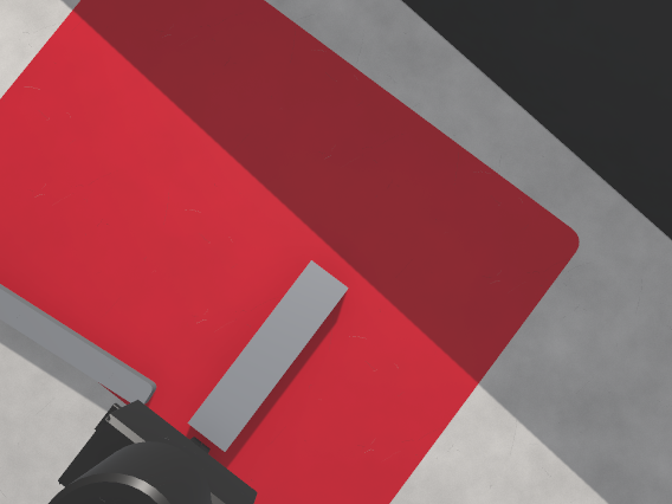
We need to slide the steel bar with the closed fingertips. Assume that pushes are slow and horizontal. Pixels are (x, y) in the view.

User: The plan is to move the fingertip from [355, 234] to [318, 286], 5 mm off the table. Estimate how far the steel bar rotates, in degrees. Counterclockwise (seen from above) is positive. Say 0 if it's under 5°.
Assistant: 0
